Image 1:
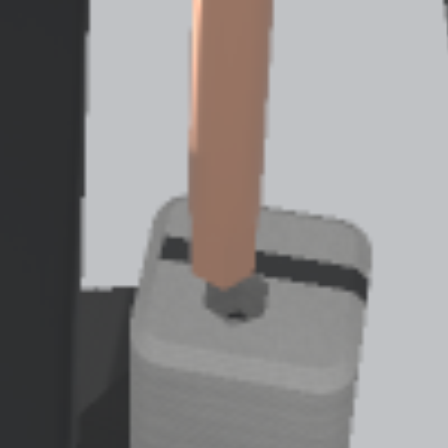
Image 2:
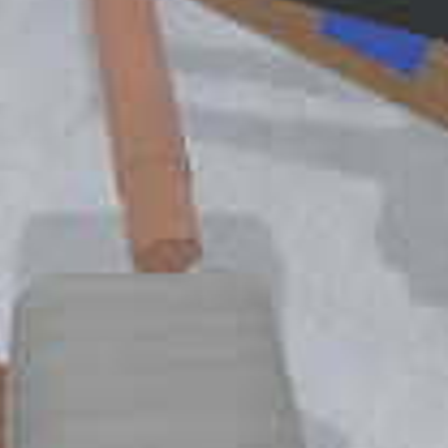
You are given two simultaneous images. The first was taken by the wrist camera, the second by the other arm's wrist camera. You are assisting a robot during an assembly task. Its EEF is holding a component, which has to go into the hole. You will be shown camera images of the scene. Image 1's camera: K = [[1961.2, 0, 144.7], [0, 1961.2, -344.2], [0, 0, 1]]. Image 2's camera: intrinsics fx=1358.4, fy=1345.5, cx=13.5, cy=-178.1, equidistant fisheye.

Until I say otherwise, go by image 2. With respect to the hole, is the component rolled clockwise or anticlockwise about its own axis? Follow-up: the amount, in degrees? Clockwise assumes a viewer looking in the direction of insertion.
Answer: anticlockwise, 11 deg
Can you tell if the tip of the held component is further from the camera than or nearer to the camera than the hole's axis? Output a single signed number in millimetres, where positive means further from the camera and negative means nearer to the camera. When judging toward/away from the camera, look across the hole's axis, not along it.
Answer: -1.0
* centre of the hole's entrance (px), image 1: (236, 294)
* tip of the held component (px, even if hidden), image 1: (222, 261)
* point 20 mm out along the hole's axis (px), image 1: (242, 182)
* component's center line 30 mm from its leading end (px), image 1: (229, 77)
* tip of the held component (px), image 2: (167, 257)
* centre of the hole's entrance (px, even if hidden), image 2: (155, 338)
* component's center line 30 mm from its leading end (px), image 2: (132, 57)
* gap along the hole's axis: 8.7 mm
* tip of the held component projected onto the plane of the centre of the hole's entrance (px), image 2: (179, 328)
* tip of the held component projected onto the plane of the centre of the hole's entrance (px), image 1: (220, 308)
